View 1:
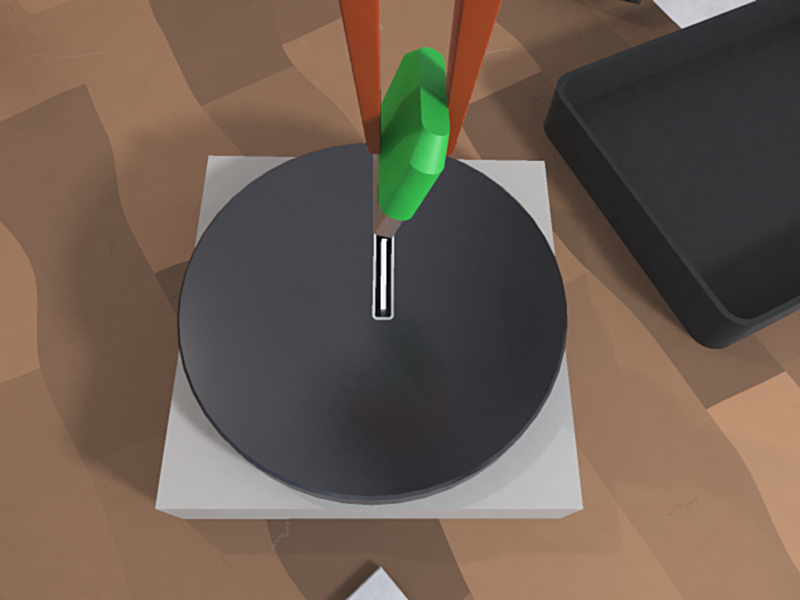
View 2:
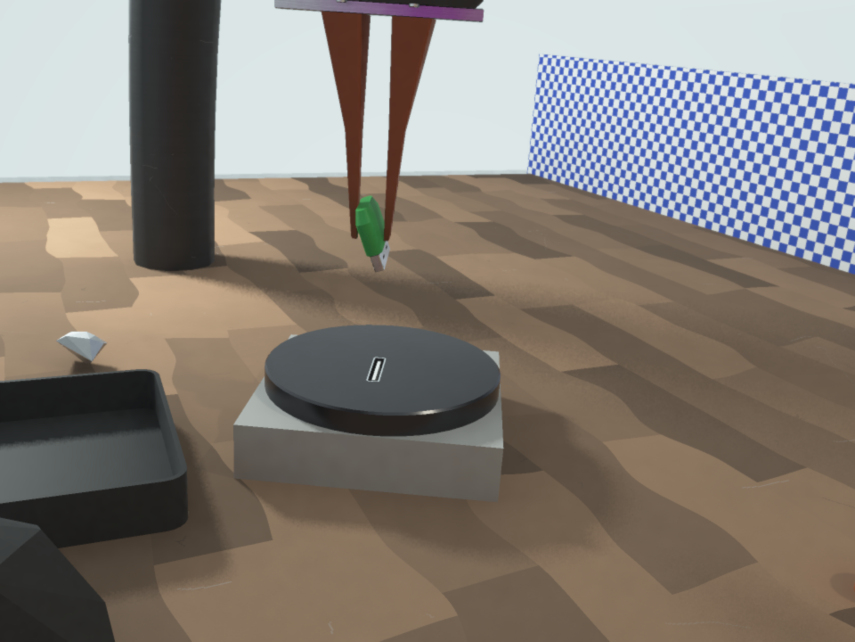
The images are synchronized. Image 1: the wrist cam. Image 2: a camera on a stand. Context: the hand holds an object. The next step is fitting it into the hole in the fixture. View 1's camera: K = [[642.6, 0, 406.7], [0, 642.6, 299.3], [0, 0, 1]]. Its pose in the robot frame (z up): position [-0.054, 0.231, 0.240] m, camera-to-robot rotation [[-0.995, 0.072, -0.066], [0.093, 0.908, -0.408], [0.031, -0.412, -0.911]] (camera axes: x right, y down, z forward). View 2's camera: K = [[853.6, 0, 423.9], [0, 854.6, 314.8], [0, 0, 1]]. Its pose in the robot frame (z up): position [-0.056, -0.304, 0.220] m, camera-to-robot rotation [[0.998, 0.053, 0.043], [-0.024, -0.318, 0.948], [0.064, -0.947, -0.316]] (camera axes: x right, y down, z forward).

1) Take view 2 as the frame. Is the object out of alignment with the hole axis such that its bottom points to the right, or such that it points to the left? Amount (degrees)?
20.4° right
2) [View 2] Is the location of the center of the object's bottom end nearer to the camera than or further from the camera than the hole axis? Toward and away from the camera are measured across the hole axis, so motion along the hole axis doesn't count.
Further
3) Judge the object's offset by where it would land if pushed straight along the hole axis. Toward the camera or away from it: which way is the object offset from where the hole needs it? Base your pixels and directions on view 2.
Away
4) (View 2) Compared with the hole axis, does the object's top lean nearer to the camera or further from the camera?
Nearer
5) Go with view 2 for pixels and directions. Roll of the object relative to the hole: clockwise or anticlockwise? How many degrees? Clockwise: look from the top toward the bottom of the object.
0.0°
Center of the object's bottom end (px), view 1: [382, 182]
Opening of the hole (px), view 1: [383, 272]
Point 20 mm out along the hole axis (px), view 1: [383, 243]
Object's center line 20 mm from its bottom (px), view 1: [412, 129]
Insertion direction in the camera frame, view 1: [-0.03, 0.41, 0.91]
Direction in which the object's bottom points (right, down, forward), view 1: [-0.37, 0.47, 0.80]
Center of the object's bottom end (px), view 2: [382, 260]
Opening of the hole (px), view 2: [376, 369]
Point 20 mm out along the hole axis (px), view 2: [378, 334]
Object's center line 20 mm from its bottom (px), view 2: [371, 225]
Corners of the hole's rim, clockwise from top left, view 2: [375, 357], [384, 358], [377, 381], [367, 380]
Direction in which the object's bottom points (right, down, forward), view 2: [0.28, 0.88, 0.37]
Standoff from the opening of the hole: 60.4 mm
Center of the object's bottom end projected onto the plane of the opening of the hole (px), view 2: [377, 365]
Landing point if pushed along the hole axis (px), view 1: [383, 285]
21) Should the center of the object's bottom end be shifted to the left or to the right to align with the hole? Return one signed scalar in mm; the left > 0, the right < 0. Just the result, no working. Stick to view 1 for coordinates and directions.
-0.1
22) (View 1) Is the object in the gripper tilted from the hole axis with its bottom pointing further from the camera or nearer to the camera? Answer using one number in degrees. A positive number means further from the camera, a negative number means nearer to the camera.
-5.4
